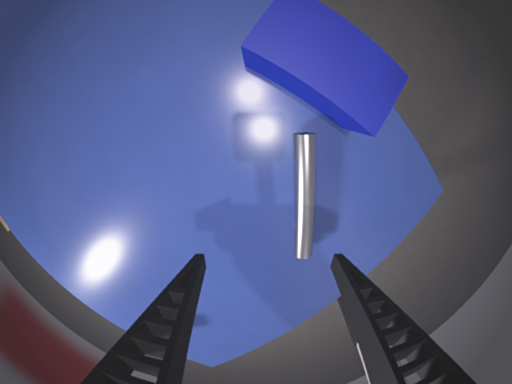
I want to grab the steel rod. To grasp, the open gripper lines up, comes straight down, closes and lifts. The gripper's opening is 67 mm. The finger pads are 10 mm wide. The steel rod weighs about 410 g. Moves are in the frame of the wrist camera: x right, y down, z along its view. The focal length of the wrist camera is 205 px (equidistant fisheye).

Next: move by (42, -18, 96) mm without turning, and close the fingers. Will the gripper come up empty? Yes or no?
Yes

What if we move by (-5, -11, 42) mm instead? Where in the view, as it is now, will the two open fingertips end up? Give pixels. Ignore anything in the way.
(212, 226) and (306, 227)

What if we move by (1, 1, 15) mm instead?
(213, 254) and (325, 254)

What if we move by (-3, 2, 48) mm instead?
(217, 242) and (306, 242)

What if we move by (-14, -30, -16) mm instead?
(164, 204) and (318, 207)
